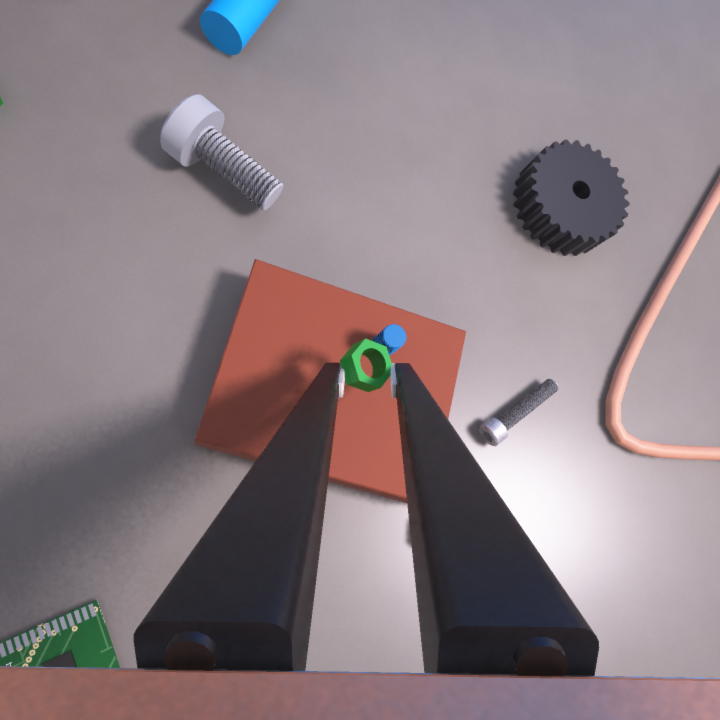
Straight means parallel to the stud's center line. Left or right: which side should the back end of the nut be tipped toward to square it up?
Left
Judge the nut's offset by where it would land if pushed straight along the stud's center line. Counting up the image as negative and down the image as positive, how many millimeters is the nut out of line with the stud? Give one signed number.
+12.1 mm
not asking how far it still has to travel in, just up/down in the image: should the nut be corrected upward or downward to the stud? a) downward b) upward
b
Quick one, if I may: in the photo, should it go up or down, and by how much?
Up, 12.1 mm
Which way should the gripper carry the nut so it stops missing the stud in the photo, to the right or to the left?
It should carry it to the right.
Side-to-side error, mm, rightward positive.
-12.4 mm
